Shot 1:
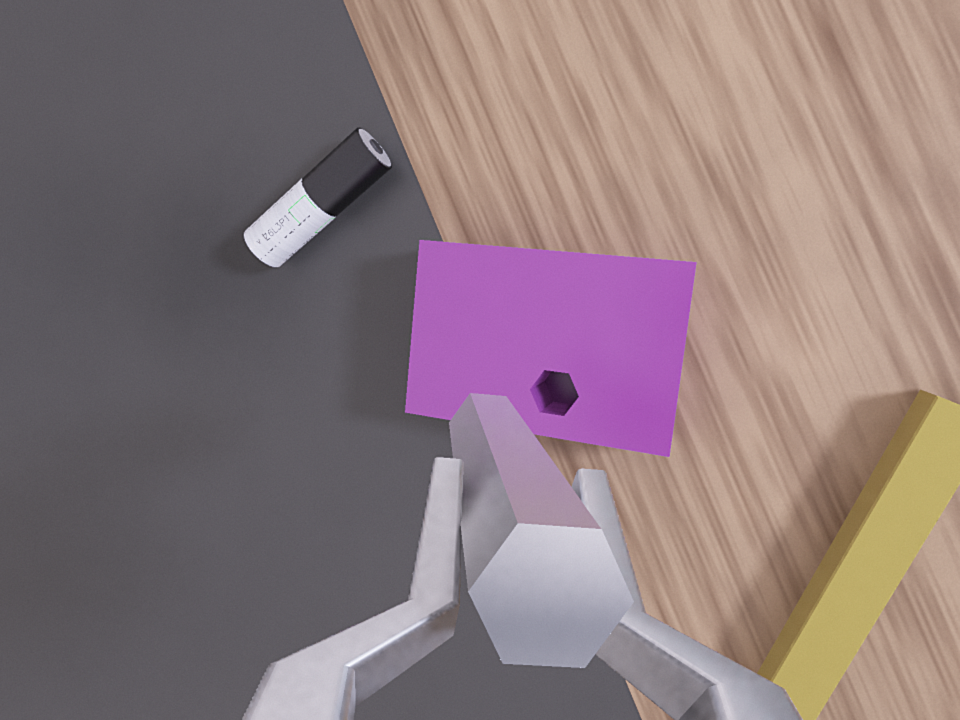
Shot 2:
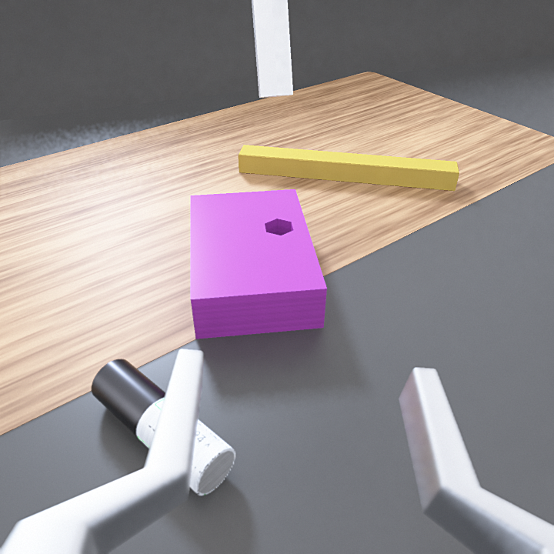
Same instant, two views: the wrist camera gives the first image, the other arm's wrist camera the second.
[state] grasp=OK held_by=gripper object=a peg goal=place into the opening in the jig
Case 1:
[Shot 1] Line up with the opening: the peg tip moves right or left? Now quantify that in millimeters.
2.2 mm right
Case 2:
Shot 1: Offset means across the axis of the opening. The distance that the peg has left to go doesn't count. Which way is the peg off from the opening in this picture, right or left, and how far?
Left, 2.2 mm
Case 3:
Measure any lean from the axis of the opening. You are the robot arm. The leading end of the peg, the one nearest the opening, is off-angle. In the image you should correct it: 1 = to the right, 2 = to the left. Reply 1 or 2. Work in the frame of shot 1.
1
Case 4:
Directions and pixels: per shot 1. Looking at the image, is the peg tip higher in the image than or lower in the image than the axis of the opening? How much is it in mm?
2.6 mm higher
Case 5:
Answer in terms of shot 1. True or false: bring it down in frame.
True
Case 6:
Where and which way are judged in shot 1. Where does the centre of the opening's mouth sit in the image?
x=554, y=393
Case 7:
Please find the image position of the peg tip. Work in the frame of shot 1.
x=485, y=425
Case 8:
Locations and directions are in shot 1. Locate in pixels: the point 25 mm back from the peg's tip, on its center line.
x=494, y=449
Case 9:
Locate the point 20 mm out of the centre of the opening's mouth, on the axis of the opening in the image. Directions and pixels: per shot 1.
x=542, y=401
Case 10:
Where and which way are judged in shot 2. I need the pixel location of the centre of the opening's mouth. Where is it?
x=278, y=226
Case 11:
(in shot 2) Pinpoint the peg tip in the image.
x=275, y=96
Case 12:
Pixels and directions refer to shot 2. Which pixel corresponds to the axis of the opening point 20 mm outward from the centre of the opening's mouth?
x=279, y=197
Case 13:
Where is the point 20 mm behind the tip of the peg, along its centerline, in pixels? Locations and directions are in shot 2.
x=272, y=52
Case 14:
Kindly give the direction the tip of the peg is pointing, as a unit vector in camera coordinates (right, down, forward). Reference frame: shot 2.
[0.07, 0.95, 0.29]
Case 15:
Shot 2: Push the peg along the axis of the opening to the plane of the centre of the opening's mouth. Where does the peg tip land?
x=275, y=229
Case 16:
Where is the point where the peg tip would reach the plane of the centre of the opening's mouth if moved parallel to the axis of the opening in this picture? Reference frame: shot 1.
x=548, y=385
